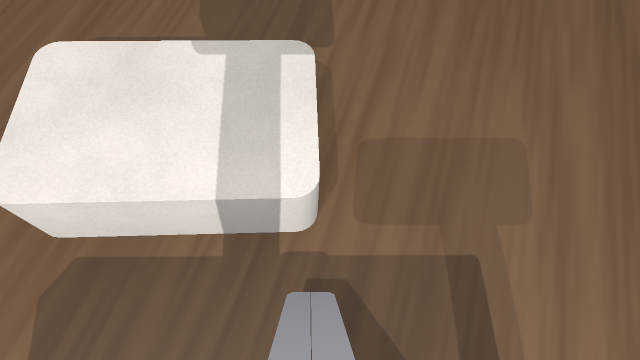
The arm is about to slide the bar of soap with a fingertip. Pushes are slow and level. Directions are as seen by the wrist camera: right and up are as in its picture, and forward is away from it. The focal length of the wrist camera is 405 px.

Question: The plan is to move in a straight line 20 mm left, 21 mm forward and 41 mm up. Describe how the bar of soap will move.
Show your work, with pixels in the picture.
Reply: The push goes from [310, 296] to [251, 150].
In the picture, it goes mostly up.
The center of mass is at [179, 136].
The push's line passes right of the center of mass.
Pushing up, right of the center of mass, turns it counterclockwise.
Answer: It slides, and turns counterclockwise by about 15° (seen from above).

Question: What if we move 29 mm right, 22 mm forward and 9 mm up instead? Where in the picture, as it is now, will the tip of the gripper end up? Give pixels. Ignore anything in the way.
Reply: [399, 249]

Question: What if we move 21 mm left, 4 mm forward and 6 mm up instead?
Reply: [237, 271]
